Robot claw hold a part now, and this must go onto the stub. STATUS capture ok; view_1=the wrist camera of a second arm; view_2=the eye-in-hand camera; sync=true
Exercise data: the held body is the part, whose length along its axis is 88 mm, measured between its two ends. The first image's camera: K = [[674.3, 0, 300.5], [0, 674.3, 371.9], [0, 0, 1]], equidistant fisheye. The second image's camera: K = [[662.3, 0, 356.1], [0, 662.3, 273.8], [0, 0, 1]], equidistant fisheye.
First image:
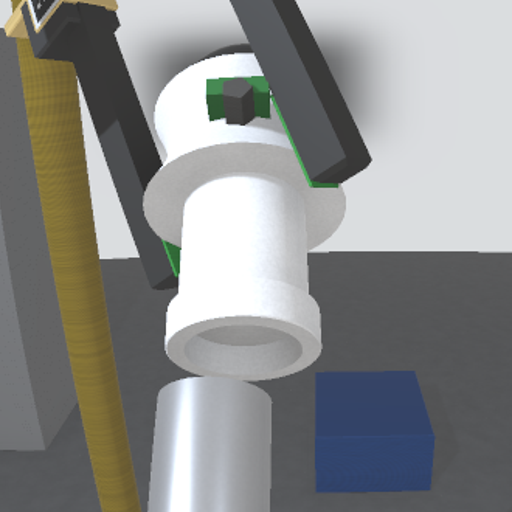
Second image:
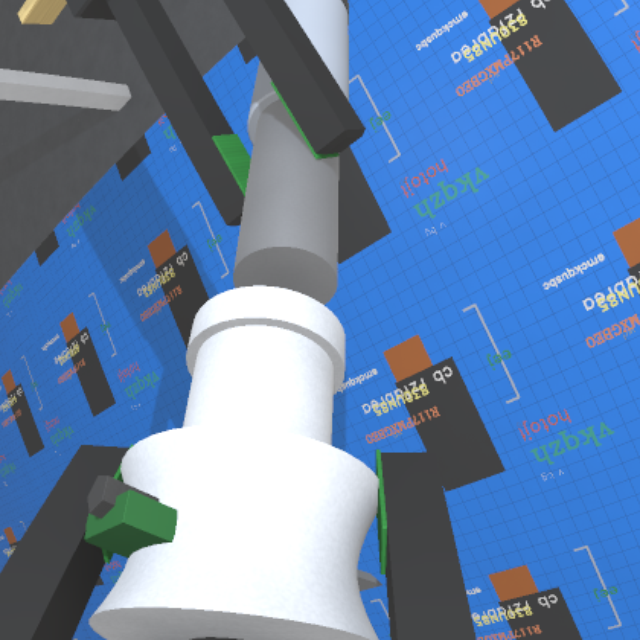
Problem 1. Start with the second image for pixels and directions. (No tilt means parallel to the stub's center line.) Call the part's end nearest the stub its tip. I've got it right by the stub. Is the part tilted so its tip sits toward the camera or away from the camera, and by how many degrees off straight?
Tip away from the camera, 4°
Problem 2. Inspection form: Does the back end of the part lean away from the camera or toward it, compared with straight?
The back end leans 4° toward the camera.
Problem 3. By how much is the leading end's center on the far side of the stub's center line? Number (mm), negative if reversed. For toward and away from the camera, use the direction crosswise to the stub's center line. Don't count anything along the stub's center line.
5
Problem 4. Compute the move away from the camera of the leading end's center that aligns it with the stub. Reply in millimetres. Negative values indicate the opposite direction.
-5
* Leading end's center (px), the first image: (243, 351)
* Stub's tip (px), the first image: (214, 401)
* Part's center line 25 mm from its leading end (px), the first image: (243, 255)
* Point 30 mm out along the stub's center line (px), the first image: (222, 282)
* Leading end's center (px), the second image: (268, 338)
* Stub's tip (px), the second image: (285, 282)
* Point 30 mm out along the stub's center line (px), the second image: (277, 396)
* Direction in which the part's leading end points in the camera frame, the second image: [0.01, -0.71, 0.71]
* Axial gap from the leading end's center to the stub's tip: 12 mm
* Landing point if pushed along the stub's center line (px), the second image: (272, 295)
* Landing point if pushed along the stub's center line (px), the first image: (241, 403)
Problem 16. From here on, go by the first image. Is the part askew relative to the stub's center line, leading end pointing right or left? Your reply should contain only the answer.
Right
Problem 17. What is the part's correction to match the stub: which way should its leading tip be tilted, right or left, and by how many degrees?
Left, 2 degrees
